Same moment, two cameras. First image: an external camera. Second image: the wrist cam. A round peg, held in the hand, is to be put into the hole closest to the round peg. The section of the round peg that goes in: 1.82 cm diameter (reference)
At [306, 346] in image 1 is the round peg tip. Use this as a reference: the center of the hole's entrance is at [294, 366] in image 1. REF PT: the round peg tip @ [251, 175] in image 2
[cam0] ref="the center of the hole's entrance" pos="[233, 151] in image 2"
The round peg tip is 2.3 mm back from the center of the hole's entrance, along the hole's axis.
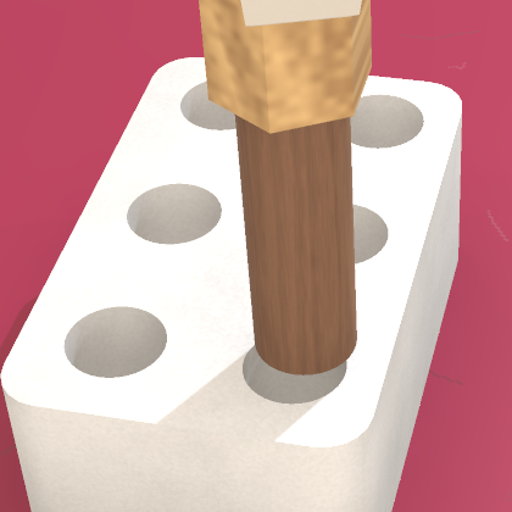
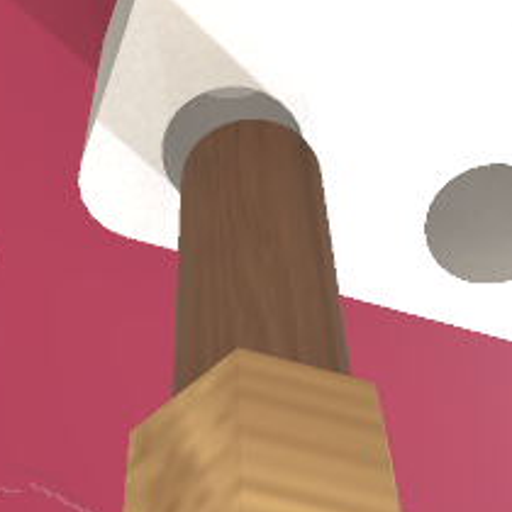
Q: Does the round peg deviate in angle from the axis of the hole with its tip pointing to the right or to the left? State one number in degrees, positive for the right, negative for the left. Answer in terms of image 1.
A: 0.0
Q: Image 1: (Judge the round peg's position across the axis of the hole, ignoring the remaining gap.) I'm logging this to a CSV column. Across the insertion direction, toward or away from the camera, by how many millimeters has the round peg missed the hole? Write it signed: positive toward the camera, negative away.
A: -2
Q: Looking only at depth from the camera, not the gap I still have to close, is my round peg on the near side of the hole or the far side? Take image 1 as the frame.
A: It's on the far side.
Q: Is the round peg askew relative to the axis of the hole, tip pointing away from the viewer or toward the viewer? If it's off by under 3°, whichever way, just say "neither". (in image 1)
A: neither
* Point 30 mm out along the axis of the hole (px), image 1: [286, 237]
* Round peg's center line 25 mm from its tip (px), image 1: [300, 240]
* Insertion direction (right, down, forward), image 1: [0.02, 0.72, 0.69]
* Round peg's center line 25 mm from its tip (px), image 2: [256, 279]
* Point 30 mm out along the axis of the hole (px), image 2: [236, 274]
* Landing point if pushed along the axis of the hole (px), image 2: [250, 167]
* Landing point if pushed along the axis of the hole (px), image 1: [306, 356]
